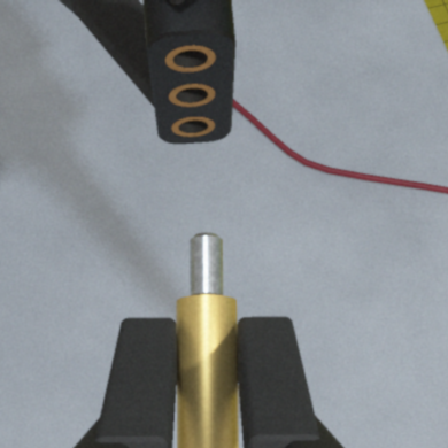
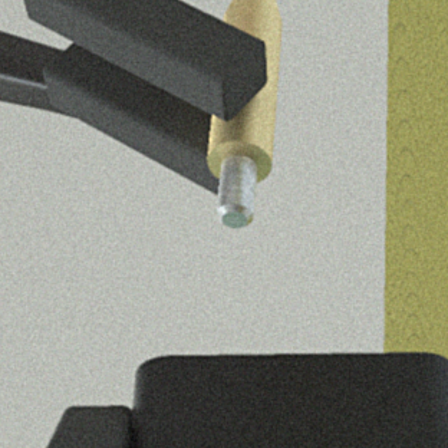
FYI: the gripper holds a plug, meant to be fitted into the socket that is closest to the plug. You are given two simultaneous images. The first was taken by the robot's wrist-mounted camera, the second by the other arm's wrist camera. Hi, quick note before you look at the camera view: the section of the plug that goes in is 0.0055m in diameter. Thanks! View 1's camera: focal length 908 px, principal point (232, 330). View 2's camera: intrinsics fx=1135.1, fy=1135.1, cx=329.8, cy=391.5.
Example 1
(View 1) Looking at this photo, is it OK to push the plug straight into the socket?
No. Swing the plug's rear end 4° right and 3° toward the camera, pivoting on its leading end. Shift the plug 4.2 mm toward the camera. Then slide it straight in.
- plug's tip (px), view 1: (206, 235)
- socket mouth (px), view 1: (190, 59)
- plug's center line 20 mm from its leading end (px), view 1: (207, 355)
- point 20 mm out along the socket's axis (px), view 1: (200, 169)
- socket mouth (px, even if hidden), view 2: (198, 385)
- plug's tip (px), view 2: (234, 220)
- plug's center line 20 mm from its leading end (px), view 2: (243, 120)
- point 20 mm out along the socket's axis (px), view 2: (203, 270)
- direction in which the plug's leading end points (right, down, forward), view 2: [-0.03, 0.86, -0.52]
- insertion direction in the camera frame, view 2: [0.03, 0.82, -0.58]
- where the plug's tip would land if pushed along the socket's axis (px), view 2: (230, 385)
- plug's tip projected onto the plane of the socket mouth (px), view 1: (191, 71)
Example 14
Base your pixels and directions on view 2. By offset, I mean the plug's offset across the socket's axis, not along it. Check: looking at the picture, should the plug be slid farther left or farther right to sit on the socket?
Farther left
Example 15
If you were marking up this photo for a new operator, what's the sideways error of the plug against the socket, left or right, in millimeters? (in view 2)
Right, 4.2 mm
